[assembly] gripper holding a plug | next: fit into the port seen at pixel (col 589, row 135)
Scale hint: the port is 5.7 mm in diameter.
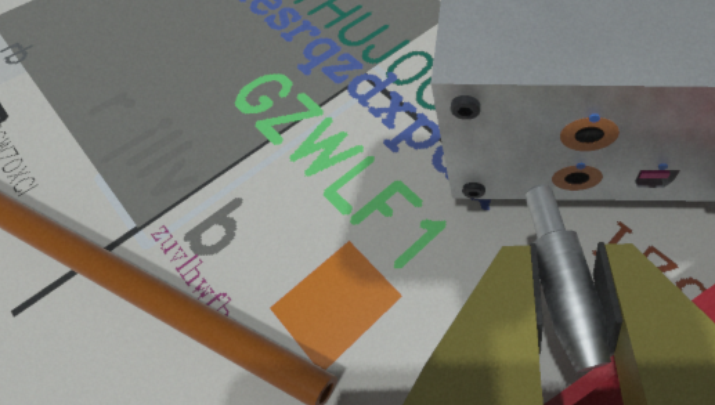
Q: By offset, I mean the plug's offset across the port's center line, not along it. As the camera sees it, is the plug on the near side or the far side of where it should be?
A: the far side
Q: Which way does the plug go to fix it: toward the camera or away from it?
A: Toward the camera, 6 mm.
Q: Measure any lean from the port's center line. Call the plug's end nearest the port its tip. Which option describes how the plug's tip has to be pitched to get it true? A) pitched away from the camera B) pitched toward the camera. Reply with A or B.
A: A
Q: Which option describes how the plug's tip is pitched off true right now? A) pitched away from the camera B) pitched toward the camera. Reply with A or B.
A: B
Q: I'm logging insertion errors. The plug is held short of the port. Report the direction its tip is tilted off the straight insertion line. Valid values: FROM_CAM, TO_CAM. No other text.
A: TO_CAM
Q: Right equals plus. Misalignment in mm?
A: -11 mm
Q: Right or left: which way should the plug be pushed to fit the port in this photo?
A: It should be pushed to the right.
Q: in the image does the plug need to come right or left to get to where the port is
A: right
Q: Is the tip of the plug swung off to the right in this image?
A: No.
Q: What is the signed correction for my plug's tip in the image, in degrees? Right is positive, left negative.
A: 13.8°
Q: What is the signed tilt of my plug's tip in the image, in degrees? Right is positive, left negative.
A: -13.8°
